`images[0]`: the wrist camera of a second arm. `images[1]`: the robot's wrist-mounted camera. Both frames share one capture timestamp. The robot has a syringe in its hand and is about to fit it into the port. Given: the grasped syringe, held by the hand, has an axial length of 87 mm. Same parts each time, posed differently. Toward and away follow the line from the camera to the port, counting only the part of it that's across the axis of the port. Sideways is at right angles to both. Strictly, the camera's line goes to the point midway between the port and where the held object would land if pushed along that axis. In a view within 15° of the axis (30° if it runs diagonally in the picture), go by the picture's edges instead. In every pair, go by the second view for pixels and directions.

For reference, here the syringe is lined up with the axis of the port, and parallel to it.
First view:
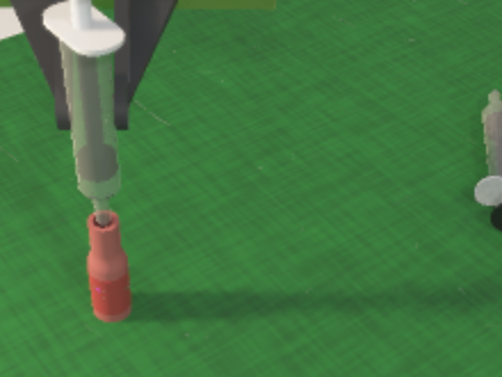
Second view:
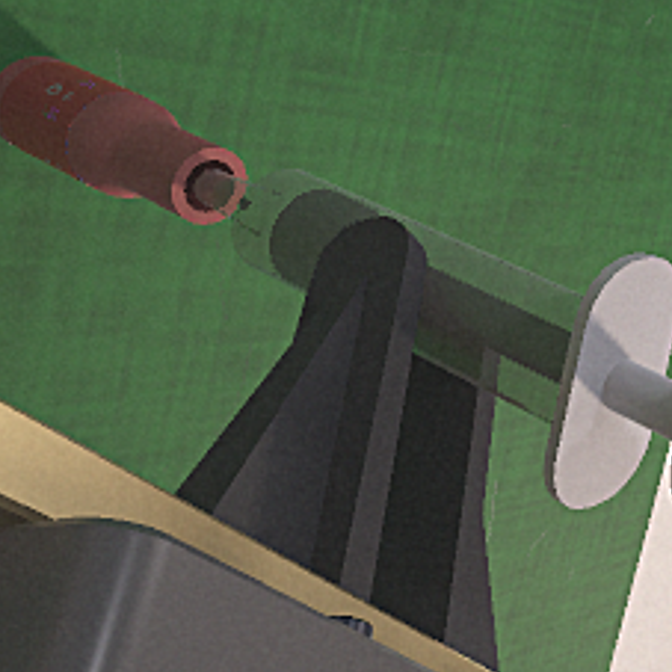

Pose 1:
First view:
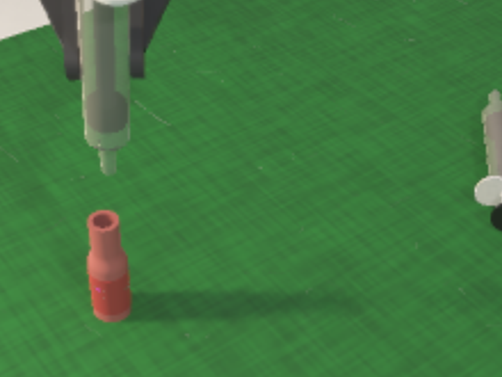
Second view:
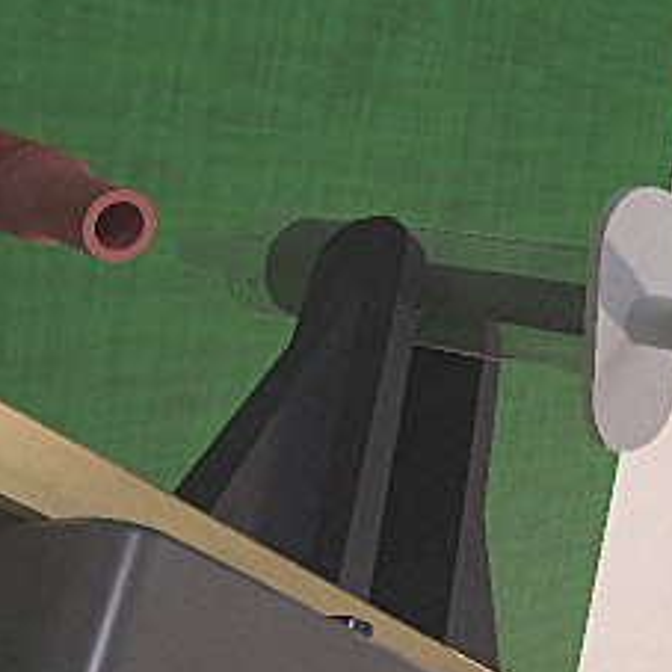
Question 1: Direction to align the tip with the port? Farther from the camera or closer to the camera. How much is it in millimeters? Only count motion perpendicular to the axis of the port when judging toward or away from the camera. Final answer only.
3.3 mm farther

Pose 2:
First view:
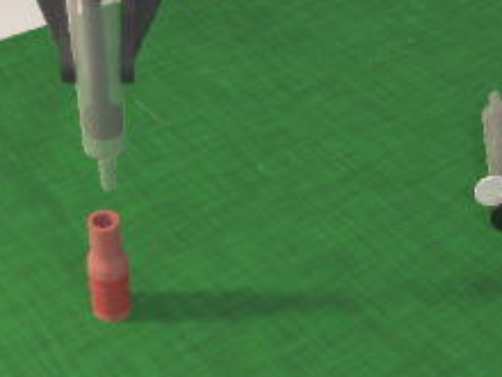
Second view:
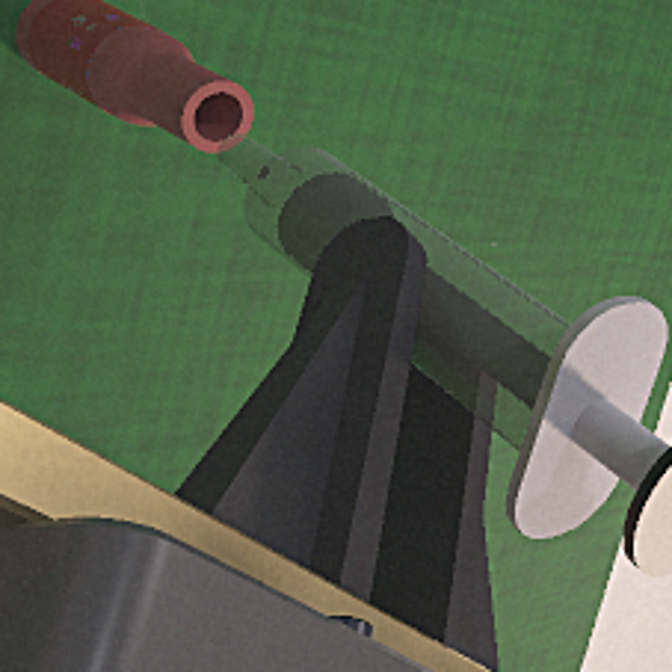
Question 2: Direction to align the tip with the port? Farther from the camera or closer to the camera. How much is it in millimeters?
3.4 mm farther
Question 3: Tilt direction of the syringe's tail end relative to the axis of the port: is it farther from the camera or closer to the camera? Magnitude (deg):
0°

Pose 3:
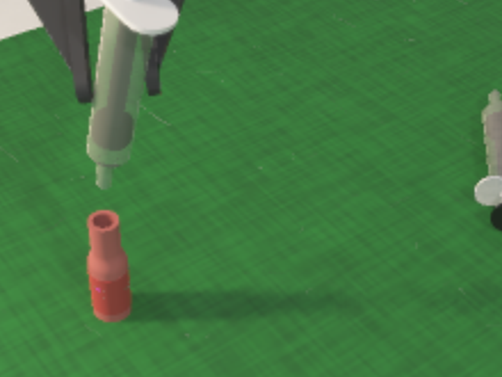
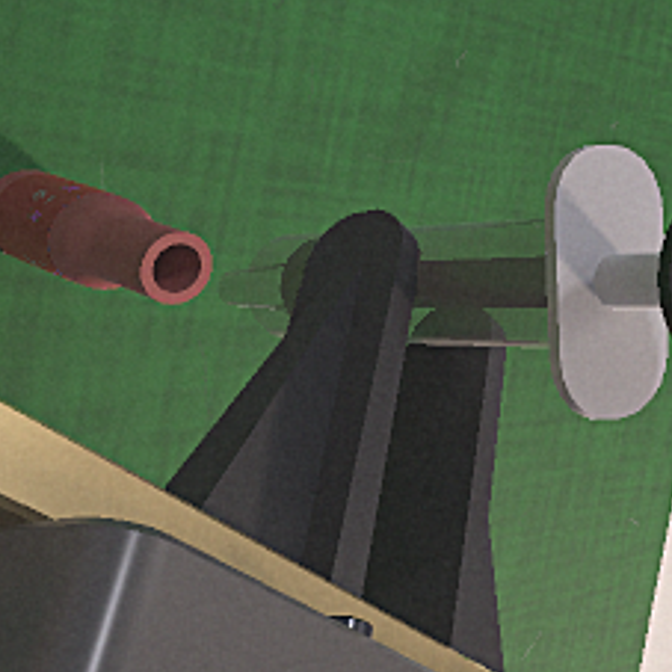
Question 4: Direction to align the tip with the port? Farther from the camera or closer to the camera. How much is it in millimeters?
1.3 mm farther
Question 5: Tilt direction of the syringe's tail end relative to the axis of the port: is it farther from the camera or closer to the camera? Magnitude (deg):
8° closer
